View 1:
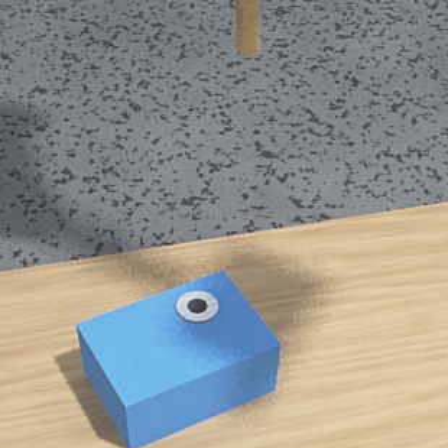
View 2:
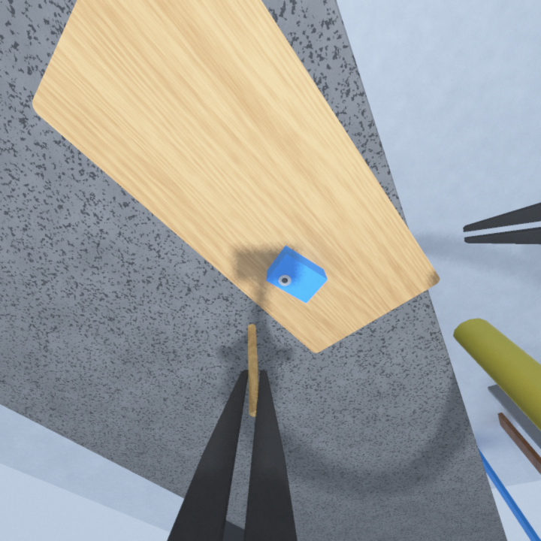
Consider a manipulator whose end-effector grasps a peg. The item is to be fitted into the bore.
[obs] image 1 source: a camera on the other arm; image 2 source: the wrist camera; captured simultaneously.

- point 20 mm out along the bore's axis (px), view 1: x=197, y=263
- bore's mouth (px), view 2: x=284, y=280
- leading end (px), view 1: x=247, y=51
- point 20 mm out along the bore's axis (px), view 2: x=285, y=289
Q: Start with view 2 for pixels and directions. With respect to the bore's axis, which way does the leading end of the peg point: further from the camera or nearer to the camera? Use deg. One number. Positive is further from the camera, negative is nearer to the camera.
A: -1
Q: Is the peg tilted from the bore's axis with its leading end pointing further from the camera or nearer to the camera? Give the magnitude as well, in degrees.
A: nearer, 1°
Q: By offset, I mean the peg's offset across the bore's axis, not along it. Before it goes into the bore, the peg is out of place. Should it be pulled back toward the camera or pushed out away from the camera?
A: Pulled back
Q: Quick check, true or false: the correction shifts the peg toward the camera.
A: True
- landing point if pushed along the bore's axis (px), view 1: x=235, y=254
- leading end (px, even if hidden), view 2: x=251, y=326
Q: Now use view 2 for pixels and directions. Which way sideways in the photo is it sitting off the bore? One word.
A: left
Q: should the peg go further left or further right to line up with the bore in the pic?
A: further right
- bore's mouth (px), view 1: x=197, y=305
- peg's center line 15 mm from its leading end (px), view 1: x=247, y=1
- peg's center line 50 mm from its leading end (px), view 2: x=253, y=379
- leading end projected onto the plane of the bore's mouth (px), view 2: x=258, y=280
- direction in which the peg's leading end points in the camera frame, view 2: [-0.11, -0.49, 0.87]
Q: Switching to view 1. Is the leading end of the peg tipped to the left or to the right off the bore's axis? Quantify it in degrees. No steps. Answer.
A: right, 4°
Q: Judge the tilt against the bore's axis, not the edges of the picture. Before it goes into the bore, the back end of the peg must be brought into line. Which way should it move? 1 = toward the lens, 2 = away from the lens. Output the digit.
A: 2
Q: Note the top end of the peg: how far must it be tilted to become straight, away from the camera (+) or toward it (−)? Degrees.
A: 6°
